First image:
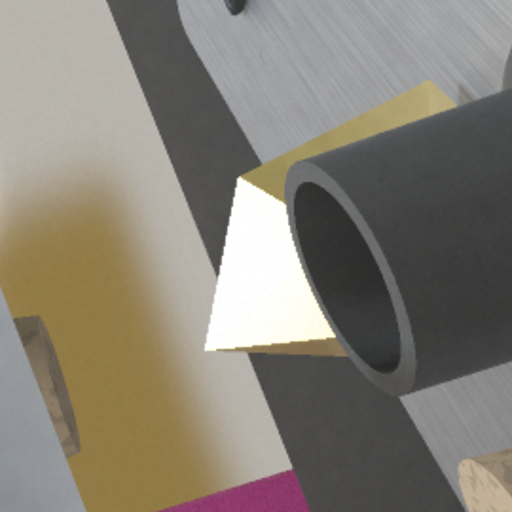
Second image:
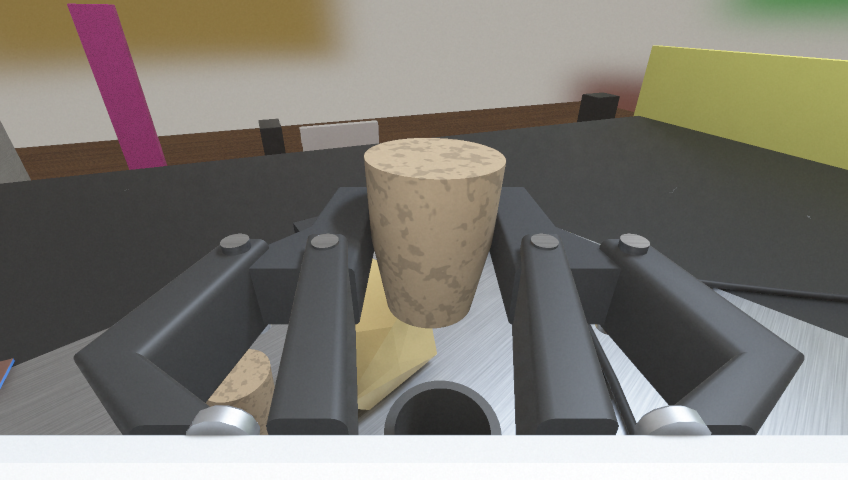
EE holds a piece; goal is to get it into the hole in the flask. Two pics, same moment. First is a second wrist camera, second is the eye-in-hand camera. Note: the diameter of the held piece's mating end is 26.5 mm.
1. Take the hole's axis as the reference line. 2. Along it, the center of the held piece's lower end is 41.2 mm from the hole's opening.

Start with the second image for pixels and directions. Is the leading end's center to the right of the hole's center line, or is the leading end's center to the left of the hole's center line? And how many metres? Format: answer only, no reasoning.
0.005 m left
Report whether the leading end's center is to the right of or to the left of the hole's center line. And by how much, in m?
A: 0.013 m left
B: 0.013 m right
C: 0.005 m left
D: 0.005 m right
C
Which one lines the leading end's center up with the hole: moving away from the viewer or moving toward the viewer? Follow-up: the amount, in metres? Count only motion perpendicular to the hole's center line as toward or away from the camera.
0.006 m toward
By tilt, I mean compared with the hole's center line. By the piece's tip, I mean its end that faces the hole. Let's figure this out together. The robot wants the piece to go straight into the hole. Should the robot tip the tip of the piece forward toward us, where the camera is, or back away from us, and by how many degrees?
Back away from us, 2 degrees.
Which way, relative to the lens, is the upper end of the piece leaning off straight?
Away from the lens
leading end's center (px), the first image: [59, 381]
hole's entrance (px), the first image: [341, 275]
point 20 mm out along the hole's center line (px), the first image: [198, 323]
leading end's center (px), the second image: [429, 299]
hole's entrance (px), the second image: [442, 428]
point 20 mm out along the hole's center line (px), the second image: [445, 379]
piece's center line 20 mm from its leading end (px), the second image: [432, 226]
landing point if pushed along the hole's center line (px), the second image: [426, 410]
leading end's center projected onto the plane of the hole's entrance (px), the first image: [331, 291]
